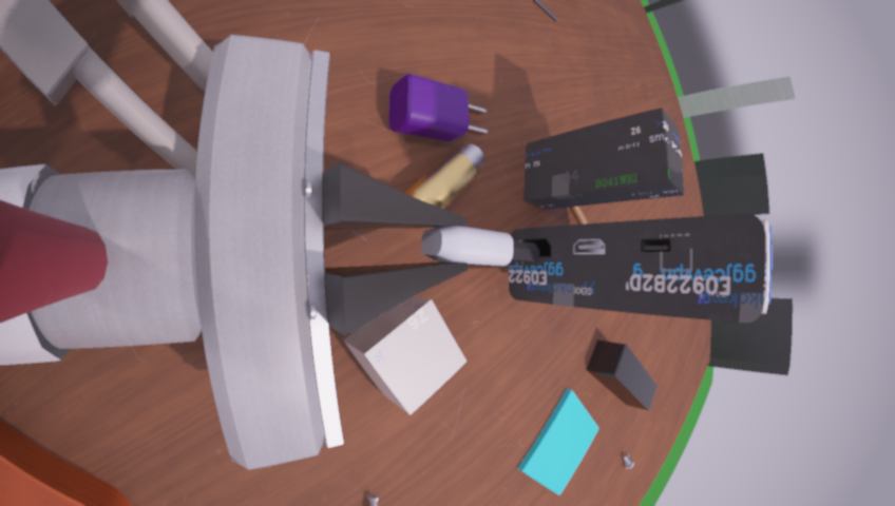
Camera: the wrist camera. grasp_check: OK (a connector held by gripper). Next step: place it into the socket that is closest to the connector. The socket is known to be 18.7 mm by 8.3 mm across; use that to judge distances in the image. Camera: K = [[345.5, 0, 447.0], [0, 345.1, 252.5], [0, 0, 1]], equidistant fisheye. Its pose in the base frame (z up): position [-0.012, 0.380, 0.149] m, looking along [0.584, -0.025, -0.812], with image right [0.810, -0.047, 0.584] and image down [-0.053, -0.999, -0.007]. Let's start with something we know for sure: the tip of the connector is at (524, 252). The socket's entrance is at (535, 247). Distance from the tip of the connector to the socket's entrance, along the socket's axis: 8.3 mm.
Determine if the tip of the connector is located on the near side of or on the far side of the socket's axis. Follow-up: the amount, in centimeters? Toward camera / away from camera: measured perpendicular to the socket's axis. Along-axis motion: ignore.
0.1 cm to the near side
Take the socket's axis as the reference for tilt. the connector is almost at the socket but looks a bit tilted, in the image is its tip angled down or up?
its tip is angled down.
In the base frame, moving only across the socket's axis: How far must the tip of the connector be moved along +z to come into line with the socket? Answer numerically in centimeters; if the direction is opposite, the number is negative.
-0.1
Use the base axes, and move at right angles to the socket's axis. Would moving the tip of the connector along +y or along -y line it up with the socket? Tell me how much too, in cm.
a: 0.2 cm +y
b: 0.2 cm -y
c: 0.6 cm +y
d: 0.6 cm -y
a
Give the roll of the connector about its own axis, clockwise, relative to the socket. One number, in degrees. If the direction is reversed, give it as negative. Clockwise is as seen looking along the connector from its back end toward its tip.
1
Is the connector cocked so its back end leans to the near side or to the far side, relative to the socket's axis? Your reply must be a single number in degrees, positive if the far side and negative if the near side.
2
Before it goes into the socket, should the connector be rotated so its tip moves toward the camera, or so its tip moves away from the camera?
It should be rotated so its tip moves away from the camera.
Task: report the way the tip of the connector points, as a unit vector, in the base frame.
[0.99, -0.13, 0.03]
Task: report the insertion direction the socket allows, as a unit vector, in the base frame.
[1.00, -0.07, 0.00]
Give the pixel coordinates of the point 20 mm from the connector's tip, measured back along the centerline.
(491, 248)
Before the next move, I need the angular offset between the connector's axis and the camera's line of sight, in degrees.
43
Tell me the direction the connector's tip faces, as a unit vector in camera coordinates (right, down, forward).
[0.82, 0.08, 0.56]
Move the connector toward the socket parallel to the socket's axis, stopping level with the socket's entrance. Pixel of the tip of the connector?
(535, 252)
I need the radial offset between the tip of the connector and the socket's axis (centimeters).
0.2
